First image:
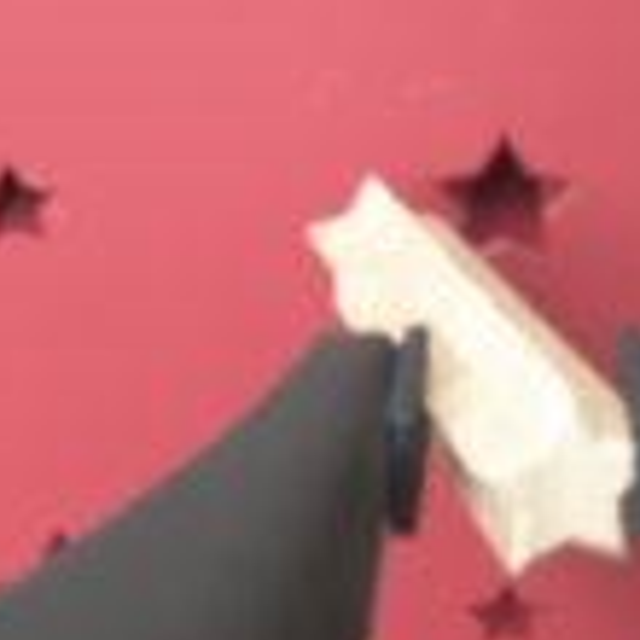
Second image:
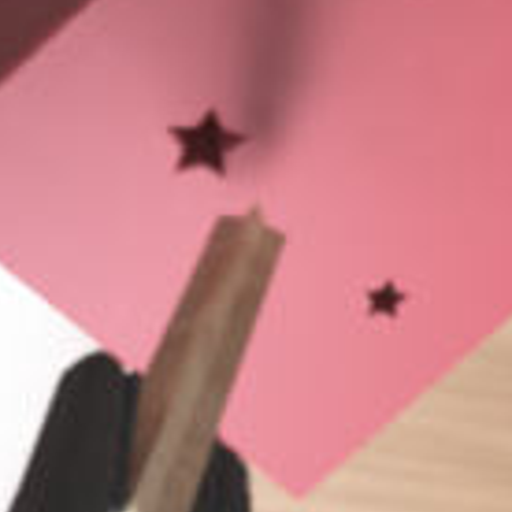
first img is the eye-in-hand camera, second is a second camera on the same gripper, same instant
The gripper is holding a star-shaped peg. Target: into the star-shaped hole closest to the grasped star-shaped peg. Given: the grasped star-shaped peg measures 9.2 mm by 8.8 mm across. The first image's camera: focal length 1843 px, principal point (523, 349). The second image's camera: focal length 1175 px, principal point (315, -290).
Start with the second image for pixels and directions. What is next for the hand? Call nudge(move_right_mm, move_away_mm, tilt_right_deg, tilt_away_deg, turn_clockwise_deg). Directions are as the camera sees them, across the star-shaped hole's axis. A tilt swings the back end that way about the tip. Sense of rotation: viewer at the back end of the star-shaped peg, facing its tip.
nudge(-4.9, -7.7, 18, 6, 0)
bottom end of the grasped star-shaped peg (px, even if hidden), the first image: (373, 243)
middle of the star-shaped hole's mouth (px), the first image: (505, 206)
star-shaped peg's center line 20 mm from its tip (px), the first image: (436, 322)
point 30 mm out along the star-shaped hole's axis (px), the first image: (500, 406)
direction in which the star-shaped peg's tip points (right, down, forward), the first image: [-0.26, -0.29, 0.92]
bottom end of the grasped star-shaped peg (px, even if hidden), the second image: (252, 232)
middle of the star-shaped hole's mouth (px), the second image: (206, 144)
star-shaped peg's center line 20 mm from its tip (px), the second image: (209, 337)
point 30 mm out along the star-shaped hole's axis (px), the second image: (215, 305)
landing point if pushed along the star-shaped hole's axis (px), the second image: (247, 189)
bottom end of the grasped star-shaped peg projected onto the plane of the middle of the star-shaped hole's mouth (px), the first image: (381, 193)
